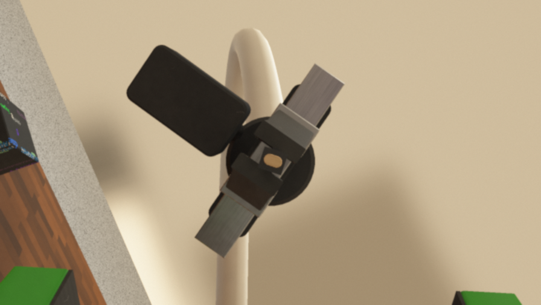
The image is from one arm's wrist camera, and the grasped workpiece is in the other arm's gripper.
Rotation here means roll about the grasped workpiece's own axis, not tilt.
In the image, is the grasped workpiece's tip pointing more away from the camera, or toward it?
Toward
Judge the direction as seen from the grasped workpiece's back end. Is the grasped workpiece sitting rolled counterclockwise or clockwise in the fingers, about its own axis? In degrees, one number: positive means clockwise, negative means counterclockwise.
+16
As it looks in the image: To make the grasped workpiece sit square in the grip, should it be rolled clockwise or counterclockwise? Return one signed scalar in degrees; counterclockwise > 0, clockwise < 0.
-16
